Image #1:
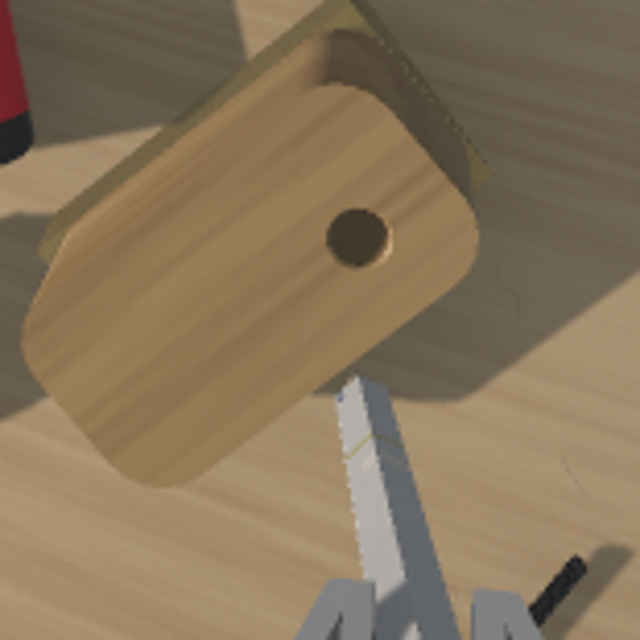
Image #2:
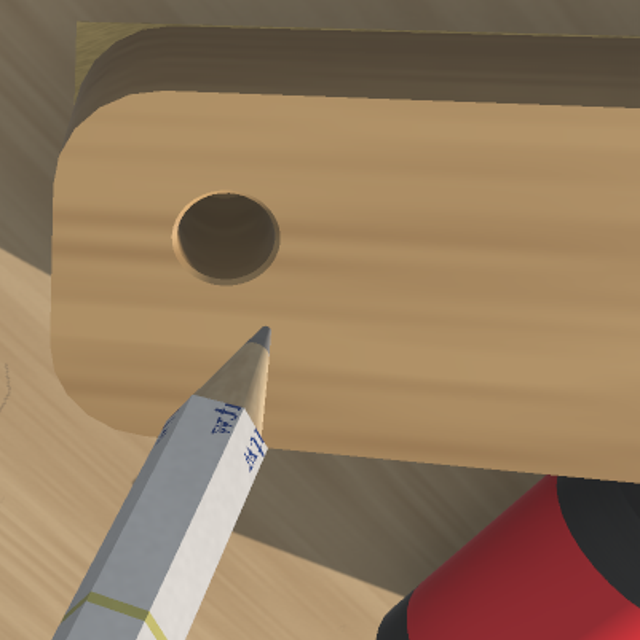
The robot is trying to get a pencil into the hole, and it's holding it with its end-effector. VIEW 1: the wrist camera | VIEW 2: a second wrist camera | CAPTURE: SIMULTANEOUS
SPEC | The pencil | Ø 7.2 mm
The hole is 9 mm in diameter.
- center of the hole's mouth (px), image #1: (359, 239)
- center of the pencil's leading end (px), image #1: (355, 374)
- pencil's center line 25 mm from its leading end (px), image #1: (372, 447)
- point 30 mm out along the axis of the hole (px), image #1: (353, 370)
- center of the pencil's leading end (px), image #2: (266, 329)
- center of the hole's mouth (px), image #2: (225, 238)
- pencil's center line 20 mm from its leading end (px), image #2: (181, 506)
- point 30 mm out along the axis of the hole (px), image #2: (227, 403)
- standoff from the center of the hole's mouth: 24.4 mm
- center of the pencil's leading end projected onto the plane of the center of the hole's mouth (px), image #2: (258, 206)
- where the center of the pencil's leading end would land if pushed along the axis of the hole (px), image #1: (360, 267)

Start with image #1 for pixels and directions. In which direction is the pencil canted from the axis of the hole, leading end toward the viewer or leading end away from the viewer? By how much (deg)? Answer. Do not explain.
away, 19 degrees

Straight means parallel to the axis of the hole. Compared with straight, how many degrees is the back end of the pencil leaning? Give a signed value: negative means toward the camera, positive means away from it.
-19°

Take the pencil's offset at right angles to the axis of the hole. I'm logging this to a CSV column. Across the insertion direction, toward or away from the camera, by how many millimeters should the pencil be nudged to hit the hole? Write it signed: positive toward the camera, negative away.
4.4

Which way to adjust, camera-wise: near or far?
Near.

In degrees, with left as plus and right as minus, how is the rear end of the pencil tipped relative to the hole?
-5°

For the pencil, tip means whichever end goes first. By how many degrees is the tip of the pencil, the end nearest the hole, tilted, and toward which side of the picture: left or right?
5° to the left

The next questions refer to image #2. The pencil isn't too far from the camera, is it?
No, it isn't.

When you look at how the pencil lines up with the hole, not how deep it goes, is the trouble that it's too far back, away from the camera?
No
